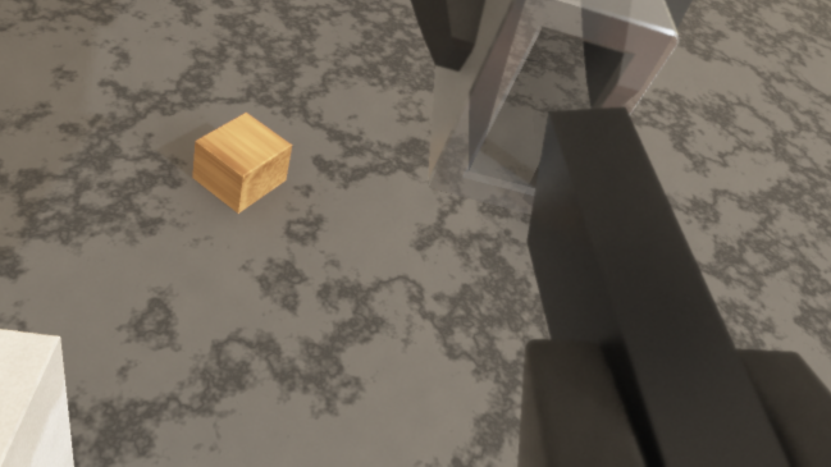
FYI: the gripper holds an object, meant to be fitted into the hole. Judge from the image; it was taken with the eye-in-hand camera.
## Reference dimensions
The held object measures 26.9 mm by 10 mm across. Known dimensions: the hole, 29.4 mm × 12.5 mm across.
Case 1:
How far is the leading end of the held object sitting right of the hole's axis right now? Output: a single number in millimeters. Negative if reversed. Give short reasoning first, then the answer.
Tip at (571, 178), hole at (541, 120)
Gap along the axis ≈ 9.7 mm
Pushed straight in, it lands at (564, 131)
Its miss has a component of 20.9 px right
Scale that way ≈ 6.8 px/mm
Offset = 20.9 / 6.8 = 3.1 mm
Answer: 3.1
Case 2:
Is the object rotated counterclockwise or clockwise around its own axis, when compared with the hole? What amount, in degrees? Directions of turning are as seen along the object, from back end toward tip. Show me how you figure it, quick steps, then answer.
Across its tip, its midline runs from (536, 181) to (606, 176)
Matched to the hole, that would run from (538, 173) to (602, 183)
So it's rolled about 17° counterclockwise
Answer: Counterclockwise, 17°
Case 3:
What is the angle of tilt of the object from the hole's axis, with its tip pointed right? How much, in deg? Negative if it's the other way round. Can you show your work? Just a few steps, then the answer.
Tip at (571, 178)
30 mm back along its center line: (641, 388)
If it were straight, that would be at (602, 384)
The difference has a component of 38.6 px right
At about 9.61 px/mm, that's 38.6 / 9.61 = 4.0 mm
Its back end leans asin(4.0 / 30) = 8° that way, so its tip points left
Answer: -8
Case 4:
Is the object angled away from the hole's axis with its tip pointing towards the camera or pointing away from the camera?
Towards
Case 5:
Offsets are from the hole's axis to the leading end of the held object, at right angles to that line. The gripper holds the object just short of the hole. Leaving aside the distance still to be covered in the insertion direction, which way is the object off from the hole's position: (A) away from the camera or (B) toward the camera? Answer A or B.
A
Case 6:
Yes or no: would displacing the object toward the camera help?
Yes
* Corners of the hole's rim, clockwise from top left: (542, 31), (626, 56), (541, 193), (468, 175)
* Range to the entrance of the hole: 10.5 cm
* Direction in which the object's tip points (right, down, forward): [-0.09, -0.66, 0.75]
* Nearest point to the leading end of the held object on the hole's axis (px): (547, 167)
